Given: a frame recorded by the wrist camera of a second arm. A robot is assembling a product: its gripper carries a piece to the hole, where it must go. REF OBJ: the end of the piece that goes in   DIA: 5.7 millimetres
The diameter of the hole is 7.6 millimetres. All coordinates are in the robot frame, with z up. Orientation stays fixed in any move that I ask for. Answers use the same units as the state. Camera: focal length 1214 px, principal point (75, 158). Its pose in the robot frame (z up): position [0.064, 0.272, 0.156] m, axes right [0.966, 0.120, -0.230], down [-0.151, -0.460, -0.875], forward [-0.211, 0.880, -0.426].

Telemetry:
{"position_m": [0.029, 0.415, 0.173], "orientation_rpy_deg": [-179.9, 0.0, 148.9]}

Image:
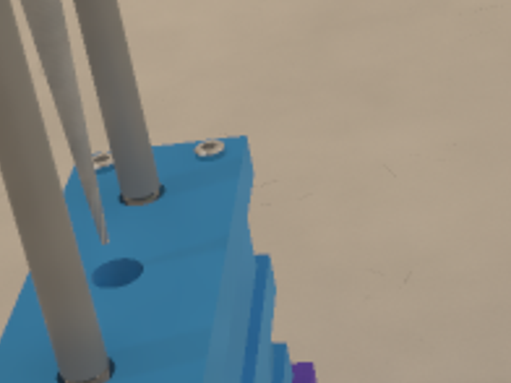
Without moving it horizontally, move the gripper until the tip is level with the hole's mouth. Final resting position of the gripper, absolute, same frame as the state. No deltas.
[0.029, 0.415, 0.168]
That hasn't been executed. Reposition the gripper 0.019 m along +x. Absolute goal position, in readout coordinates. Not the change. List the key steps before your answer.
Now at [0.029, 0.415, 0.173]
Move by [0.019, 0.000, 0.000]
x: 0.029 + 0.019 = 0.048
y: 0.415 + 0.000 = 0.415
z: 0.173 + 0.000 = 0.173
Answer: [0.048, 0.415, 0.173]
